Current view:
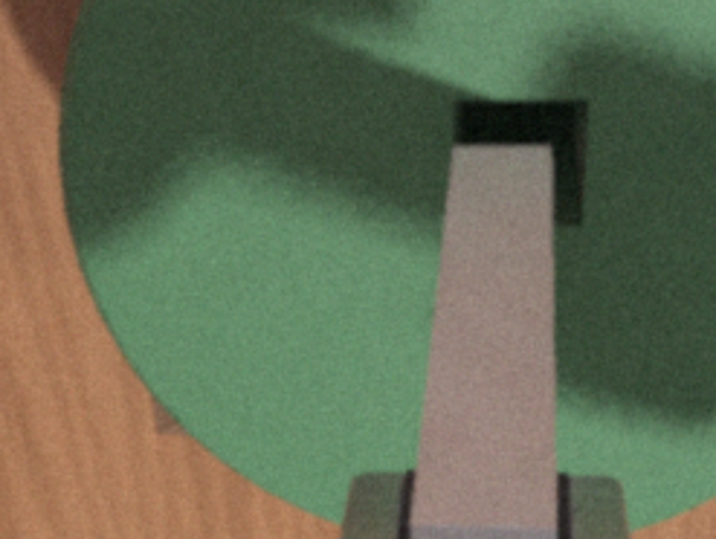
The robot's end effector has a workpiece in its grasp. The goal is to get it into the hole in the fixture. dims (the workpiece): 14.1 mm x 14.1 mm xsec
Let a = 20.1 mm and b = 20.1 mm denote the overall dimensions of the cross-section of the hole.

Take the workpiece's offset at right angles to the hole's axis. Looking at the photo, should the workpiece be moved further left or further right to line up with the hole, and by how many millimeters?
Further right, 2.6 mm
